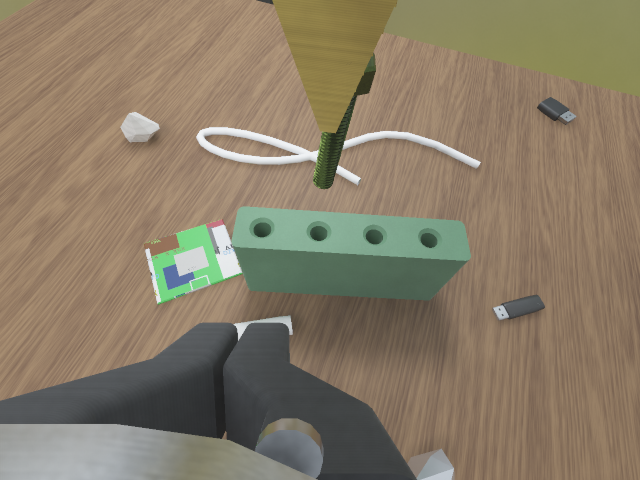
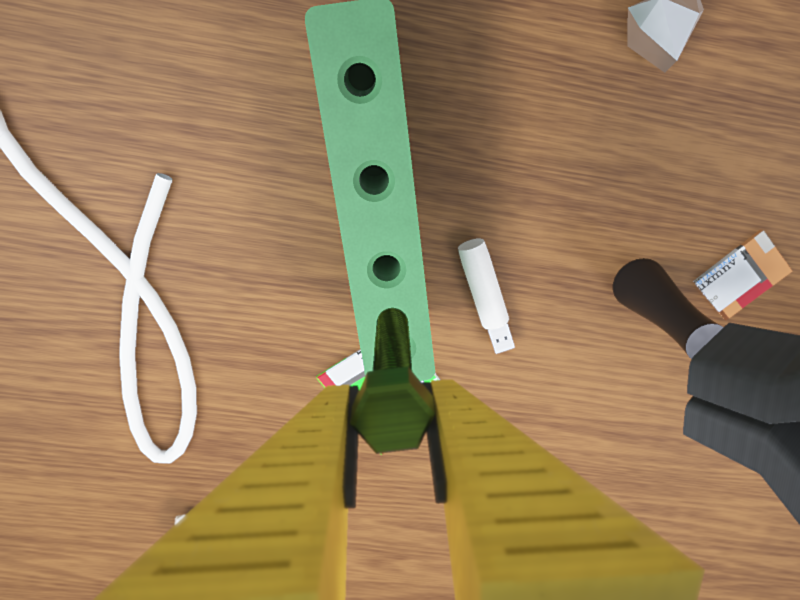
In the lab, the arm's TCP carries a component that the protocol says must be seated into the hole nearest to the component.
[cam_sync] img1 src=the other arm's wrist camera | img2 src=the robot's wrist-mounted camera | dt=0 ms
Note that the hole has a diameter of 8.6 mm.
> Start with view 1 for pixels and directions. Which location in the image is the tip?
[322, 181]

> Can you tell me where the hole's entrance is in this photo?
[319, 231]

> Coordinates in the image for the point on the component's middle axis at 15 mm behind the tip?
[329, 152]

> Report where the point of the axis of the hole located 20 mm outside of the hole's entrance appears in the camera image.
[321, 206]

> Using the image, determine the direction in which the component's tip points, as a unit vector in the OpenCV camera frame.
[-0.17, 0.49, 0.85]

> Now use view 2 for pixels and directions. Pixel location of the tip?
[392, 322]

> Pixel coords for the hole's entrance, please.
[386, 270]

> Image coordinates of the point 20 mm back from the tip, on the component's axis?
[392, 353]

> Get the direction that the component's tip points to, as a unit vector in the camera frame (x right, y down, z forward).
[-0.01, -0.30, 0.95]

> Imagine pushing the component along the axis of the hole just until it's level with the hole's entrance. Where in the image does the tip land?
[389, 270]

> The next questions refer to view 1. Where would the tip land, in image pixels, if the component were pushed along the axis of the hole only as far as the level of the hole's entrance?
[318, 232]

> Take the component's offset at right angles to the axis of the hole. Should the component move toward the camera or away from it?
away

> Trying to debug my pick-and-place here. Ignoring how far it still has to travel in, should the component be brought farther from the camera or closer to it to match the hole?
Farther

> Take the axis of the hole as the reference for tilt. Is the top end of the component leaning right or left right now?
Right

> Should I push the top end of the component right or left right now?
Left

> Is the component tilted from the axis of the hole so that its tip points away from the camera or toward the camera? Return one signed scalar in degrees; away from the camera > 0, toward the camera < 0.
-1
